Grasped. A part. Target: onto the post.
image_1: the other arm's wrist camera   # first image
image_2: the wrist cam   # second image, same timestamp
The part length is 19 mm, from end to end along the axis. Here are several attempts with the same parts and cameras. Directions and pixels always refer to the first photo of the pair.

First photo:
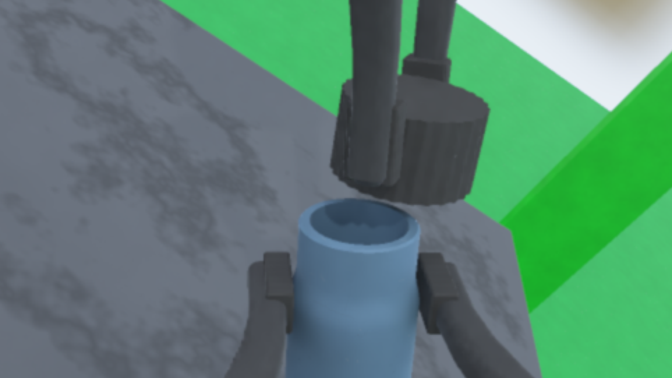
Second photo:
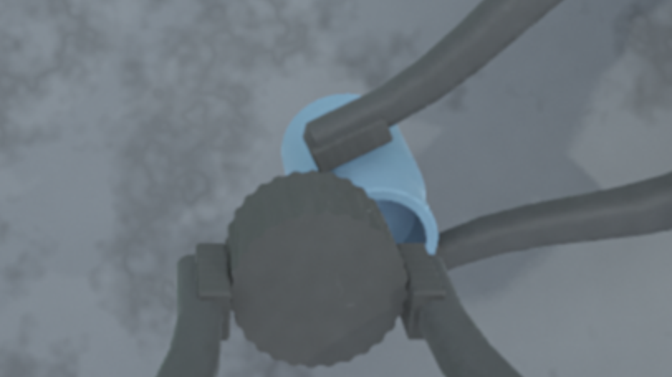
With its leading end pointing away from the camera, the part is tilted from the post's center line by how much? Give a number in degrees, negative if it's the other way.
0.7
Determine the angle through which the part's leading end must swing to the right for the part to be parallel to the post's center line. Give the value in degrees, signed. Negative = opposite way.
4.9
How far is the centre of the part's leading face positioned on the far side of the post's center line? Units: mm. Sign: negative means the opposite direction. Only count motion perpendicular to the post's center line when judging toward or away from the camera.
14
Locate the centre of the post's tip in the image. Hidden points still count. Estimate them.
(359, 222)
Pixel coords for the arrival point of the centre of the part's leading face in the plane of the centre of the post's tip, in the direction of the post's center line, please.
(397, 200)

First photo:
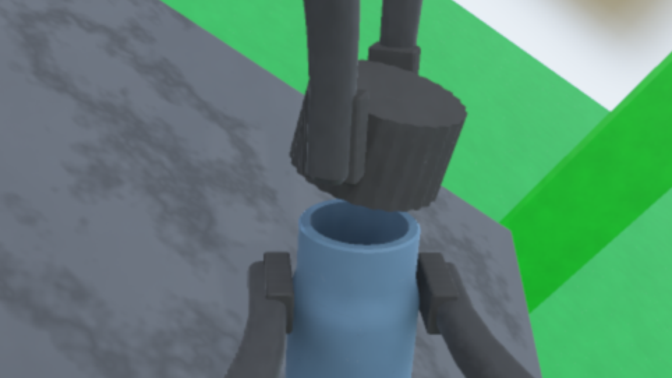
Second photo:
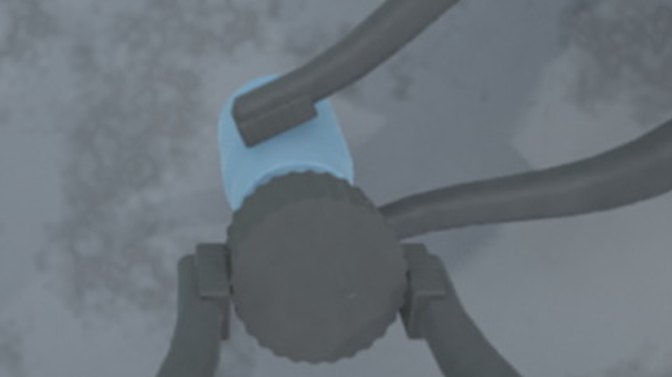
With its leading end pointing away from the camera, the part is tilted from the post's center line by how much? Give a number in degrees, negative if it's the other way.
3.6
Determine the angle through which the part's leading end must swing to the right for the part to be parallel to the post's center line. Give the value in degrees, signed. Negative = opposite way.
11.9
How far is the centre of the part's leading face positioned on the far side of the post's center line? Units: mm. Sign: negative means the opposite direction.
0
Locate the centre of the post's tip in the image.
(359, 222)
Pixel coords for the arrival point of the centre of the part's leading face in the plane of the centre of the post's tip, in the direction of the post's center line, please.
(359, 222)

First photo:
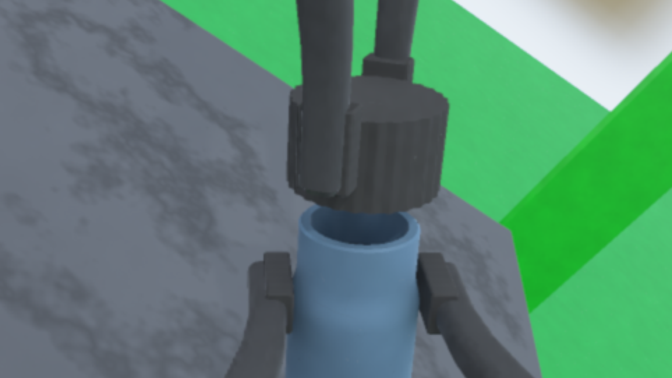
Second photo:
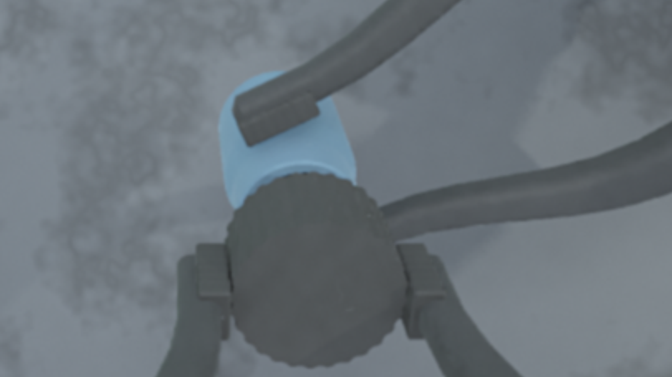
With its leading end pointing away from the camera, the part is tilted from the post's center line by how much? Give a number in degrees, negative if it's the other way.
0.0
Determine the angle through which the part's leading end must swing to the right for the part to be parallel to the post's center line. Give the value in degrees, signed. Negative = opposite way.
0.0
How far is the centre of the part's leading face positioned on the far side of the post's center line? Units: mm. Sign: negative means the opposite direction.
0
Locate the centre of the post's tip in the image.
(359, 222)
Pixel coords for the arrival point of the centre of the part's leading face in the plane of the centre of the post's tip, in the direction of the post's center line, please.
(359, 222)

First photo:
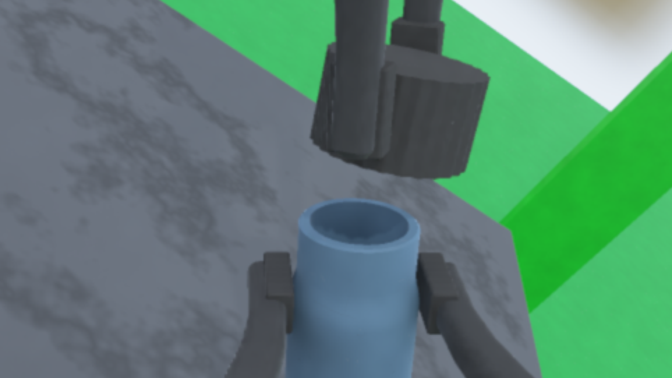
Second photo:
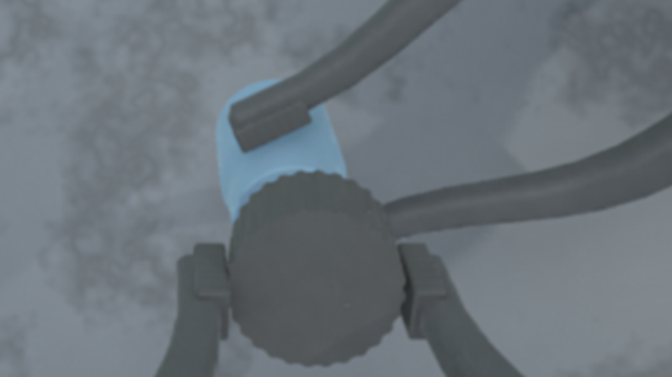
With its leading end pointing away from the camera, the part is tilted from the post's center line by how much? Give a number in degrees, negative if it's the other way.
-4.1
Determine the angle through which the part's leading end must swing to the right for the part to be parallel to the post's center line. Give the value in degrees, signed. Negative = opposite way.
7.4
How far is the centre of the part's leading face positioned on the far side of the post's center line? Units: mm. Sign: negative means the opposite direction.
-3
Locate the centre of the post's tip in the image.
(359, 222)
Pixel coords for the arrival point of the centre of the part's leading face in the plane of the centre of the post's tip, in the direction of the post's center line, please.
(380, 229)
